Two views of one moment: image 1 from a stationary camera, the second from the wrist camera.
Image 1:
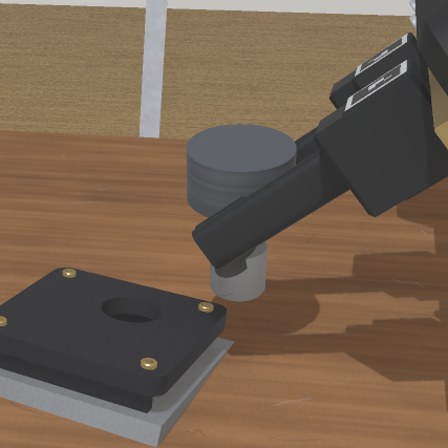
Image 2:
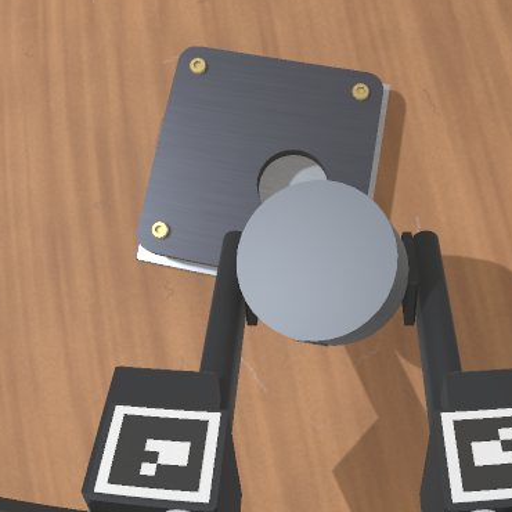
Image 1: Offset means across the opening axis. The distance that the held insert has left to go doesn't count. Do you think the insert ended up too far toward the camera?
No
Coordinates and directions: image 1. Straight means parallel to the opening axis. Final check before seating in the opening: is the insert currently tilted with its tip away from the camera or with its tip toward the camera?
It is tilted with its tip 12° away from the camera.
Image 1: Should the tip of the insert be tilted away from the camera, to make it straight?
No
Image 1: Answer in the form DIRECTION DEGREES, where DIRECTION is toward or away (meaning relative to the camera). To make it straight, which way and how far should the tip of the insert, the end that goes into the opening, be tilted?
toward 12
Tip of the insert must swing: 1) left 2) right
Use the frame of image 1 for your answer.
1
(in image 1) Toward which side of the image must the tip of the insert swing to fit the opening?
Left
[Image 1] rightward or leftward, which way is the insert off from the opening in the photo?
rightward
